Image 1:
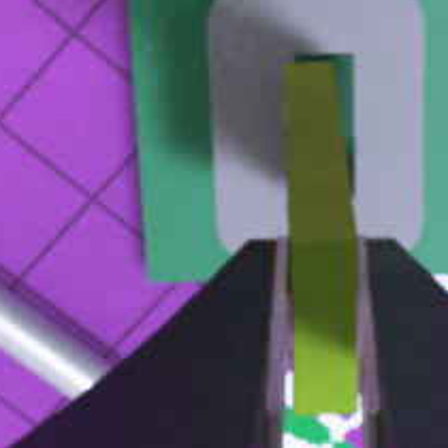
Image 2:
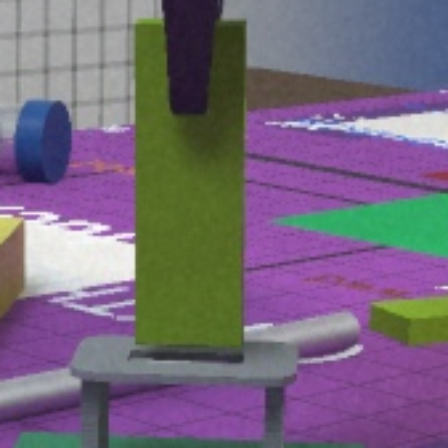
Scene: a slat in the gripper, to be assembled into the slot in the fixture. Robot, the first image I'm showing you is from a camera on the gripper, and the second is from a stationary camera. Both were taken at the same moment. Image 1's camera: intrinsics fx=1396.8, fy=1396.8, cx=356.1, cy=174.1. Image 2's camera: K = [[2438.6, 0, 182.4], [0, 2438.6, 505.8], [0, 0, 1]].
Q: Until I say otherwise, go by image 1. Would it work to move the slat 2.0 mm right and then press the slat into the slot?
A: Yes. It's already straight, so go ahead.
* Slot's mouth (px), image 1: (325, 127)
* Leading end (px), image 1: (309, 130)
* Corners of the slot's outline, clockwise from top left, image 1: (293, 54), (353, 53), (355, 196), (297, 198)
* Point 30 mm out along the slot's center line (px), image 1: (329, 217)
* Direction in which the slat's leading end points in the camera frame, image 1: [-0.06, -0.37, 0.93]
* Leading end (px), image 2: (189, 341)
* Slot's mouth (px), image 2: (186, 357)
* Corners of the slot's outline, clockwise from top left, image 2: (130, 350), (244, 354), (242, 364), (127, 360)
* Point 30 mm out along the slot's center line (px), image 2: (190, 178)
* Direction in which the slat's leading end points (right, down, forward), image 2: [0.00, 0.95, 0.31]
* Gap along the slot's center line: 2.2 mm
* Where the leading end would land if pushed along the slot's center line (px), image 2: (189, 354)
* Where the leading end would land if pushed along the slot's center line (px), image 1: (309, 124)

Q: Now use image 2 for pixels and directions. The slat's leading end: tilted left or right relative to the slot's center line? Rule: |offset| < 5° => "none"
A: none

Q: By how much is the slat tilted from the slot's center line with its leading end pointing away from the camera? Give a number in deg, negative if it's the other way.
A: 1.1
